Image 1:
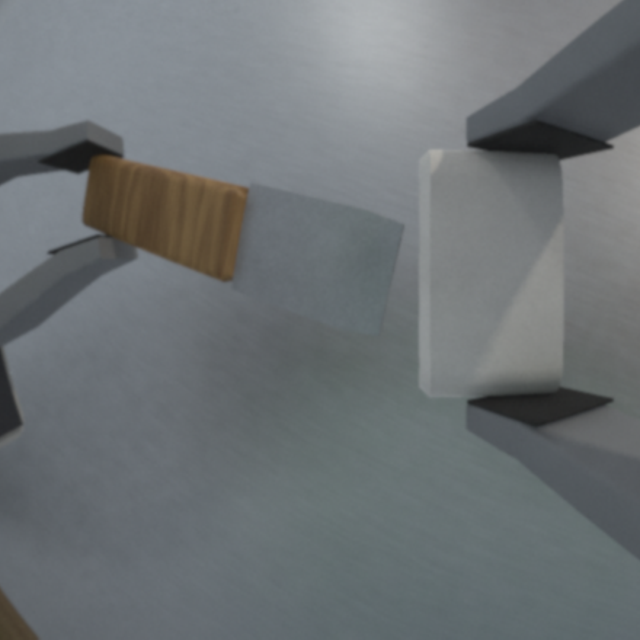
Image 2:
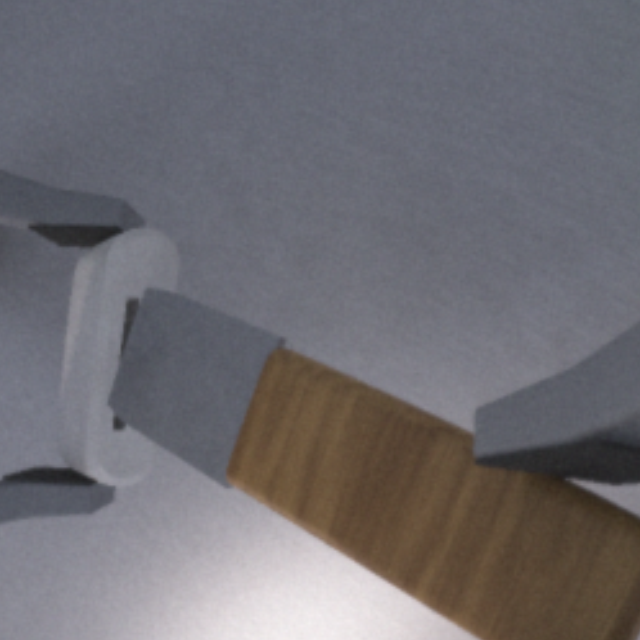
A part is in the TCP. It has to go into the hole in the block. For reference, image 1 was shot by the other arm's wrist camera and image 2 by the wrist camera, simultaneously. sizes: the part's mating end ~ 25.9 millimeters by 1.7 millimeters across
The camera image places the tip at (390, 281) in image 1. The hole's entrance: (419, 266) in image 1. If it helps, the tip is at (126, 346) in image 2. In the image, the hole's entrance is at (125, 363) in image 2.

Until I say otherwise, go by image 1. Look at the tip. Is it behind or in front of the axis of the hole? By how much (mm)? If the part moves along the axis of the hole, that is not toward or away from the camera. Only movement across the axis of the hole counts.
in front, 1.9 mm
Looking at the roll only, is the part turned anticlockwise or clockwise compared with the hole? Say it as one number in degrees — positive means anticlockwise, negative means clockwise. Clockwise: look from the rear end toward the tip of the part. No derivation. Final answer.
-7
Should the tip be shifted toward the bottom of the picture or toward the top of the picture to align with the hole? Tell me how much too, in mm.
up, 3.1 mm
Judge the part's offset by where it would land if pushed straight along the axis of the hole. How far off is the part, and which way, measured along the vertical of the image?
3.1 mm toward the bottom
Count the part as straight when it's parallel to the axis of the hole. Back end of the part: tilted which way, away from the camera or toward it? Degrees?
Away from the camera, 17°
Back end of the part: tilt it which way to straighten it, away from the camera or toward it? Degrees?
Toward the camera, 17°
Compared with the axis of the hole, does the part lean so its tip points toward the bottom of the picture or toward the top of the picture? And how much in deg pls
down, 15 degrees
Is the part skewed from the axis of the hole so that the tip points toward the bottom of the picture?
yes
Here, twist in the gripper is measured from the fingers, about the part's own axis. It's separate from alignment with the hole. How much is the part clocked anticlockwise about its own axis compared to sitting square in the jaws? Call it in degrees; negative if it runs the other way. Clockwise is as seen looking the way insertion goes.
3
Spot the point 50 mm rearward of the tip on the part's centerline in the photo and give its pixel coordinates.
(212, 227)
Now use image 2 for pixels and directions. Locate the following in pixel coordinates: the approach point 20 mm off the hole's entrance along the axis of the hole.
(158, 363)
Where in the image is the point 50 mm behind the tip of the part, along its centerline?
(297, 436)
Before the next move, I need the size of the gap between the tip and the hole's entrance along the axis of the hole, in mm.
5.8 mm
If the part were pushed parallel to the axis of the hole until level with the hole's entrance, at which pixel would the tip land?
(118, 347)
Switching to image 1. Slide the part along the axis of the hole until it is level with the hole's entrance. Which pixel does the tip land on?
(419, 281)
